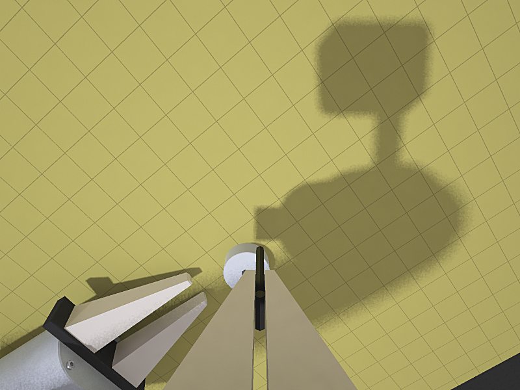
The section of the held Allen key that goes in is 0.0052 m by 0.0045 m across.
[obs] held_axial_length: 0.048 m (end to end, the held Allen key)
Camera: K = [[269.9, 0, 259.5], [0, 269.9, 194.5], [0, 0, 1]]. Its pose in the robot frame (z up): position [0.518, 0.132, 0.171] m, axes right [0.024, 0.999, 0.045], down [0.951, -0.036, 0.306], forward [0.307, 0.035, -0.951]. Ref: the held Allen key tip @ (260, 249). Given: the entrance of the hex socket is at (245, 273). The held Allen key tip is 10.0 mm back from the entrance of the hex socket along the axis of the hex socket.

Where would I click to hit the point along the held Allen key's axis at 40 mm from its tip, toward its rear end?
(260, 291)
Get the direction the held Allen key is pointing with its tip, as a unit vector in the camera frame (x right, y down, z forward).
[0.00, -0.31, 0.95]
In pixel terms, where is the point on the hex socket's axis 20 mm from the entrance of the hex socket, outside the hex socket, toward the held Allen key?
(245, 292)
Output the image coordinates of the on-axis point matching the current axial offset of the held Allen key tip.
(245, 282)
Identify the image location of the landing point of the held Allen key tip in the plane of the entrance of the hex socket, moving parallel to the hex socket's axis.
(259, 241)
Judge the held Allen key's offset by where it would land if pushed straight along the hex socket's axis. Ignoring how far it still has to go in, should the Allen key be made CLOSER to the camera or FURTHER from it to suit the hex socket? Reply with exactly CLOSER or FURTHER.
FURTHER
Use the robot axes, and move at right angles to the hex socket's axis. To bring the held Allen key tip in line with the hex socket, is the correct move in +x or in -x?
+x
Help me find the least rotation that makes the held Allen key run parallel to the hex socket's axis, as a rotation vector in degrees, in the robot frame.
[-3, 0, 0]
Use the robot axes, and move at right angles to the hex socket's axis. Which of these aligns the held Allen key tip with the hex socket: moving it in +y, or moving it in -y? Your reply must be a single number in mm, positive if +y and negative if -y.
-9.9
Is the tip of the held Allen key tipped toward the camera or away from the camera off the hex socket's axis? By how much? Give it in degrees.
0°
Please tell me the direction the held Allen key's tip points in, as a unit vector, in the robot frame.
[0.00, 0.04, -1.00]
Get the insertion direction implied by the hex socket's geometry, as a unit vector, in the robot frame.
[0.00, 0.00, -1.00]
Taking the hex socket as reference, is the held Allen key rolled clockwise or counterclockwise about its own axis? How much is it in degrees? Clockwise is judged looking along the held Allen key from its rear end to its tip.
Unclear from this view: probably between 20° clockwise and 15° counterclockwise. A closer look or another angle would help.
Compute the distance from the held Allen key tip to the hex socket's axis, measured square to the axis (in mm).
25.3 mm
